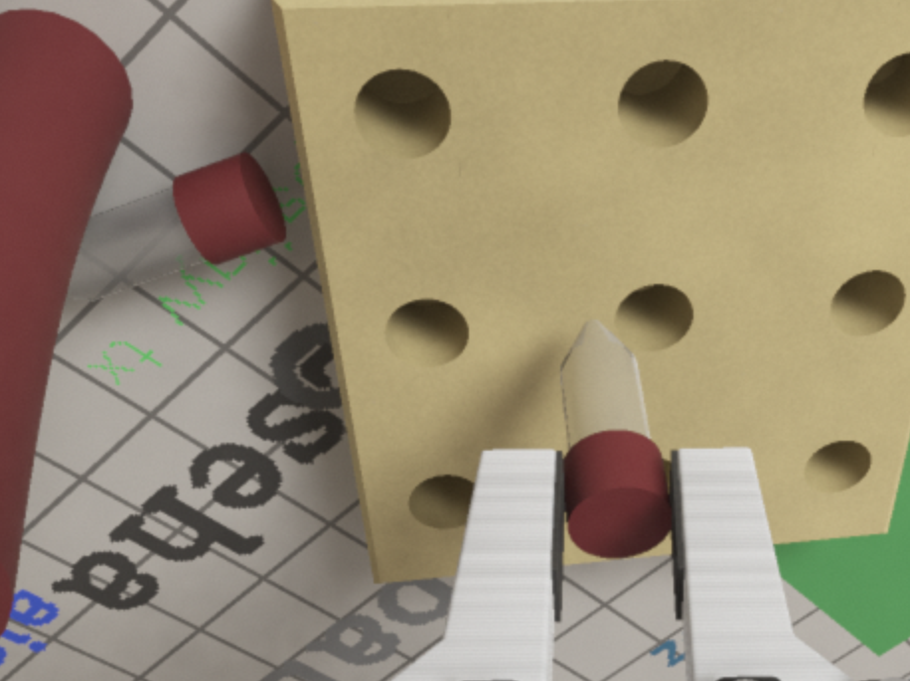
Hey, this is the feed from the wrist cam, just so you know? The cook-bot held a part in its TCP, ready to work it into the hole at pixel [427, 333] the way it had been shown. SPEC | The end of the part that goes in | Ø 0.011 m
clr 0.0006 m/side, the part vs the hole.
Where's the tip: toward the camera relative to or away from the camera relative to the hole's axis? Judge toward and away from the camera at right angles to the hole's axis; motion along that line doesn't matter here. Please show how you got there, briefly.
Tip at (592, 326), hole at (427, 333)
Gap along the axis ≈ 6.3 mm
Pushed straight in, it lands at (586, 302)
Its miss has a component of 10.0 px toward the camera
Scale that way ≈ 5.62 px/mm
Offset = 10.0 / 5.62 = 1.8 mm
Final answer: toward
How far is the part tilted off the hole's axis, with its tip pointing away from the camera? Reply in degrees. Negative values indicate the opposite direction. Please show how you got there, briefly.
If it were straight, the part would be seen about 35° from end-on
It's seen about 39° from end-on
Its back end leans 39 - 35 = 4° away from the camera, so its tip points toward the camera
Final answer: -4
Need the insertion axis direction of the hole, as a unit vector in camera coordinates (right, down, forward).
[-0.18, -0.67, 0.72]
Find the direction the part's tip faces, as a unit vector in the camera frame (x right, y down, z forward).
[-0.13, -0.73, 0.67]
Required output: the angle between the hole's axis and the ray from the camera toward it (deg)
35 degrees
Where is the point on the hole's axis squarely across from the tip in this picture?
(428, 358)
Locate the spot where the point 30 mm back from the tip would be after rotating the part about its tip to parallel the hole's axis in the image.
(624, 460)
